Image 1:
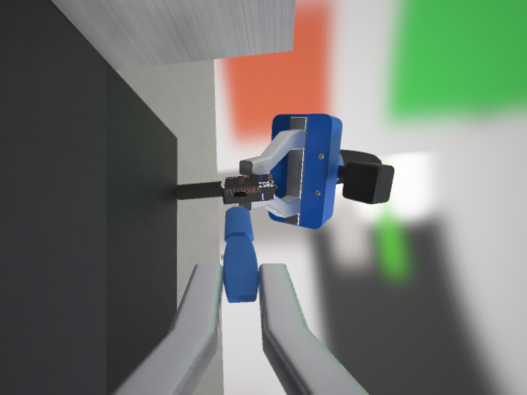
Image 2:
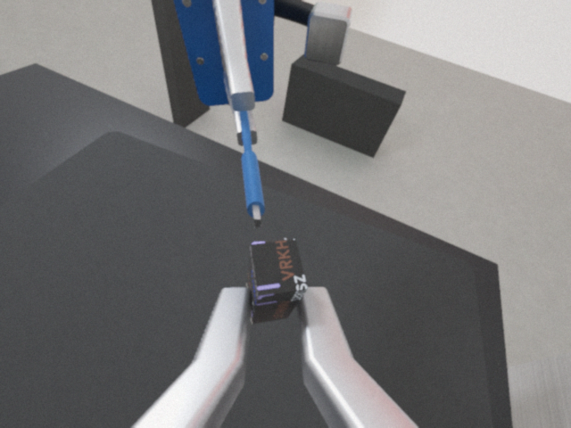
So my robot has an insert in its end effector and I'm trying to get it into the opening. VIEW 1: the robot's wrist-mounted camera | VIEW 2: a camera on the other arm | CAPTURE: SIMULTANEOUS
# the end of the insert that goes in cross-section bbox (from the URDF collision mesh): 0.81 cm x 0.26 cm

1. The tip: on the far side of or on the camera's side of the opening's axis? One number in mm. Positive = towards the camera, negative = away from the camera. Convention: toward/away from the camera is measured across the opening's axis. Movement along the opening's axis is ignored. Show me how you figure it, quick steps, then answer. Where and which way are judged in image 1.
Image 1: tip at [237, 208], opening at [239, 194]
Image 2: tip at [257, 223], opening at [266, 267]
Let g be the gap along the axis, d the offset away from image 1's camera, and s the offset to the right in image 1
s ≈ -0.9 mm
In image 1 it looks 7.6 mm out along the axis: 0.39 g + 0.92 d + 0.01 s = 7.6
In image 2 it looks 17.0 mm out along the axis: 0.93 g + 0.36 s = 17.0
Solving: g = 18.6 mm, d = 0.4 mm
So: -0.4
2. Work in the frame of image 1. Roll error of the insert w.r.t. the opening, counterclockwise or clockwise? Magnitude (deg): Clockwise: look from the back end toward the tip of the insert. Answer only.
Clockwise, 7°
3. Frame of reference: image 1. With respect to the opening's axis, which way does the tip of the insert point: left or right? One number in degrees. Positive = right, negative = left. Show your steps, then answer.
Tip at [237, 208]
50 mm back along its center line: [240, 264]
If it were straight, that would be at [234, 268]
The difference has a component of 6.0 px right
At about 2.73 px/mm, that's 6.0 / 2.73 = 2.2 mm
Its back end leans asin(2.2 / 50) = 3° that way, so its tip points left
So: -3
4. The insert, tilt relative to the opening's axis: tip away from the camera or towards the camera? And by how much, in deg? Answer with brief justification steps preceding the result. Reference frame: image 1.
If it were straight, the insert would be seen about 26° from end-on
It's seen about 24° from end-on
Its back end leans 26 - 24 = 2° towards the camera, so its tip points away from the camera
So: Away, 2°
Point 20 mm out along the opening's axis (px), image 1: [239, 208]
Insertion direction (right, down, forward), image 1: [-0.07, -0.42, 0.91]
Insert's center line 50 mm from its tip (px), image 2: [245, 131]
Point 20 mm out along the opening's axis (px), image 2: [257, 219]
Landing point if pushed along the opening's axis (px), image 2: [265, 268]
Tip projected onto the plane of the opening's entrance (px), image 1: [238, 194]
